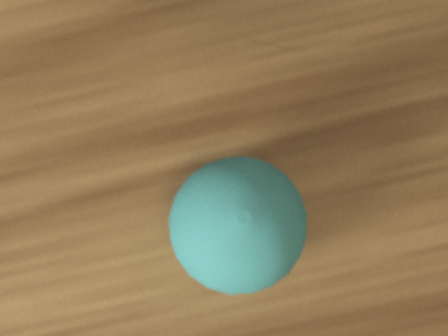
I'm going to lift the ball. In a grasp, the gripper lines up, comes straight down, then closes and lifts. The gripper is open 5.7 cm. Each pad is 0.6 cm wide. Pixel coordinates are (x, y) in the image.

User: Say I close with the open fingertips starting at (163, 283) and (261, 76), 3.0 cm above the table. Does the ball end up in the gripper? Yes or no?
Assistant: No
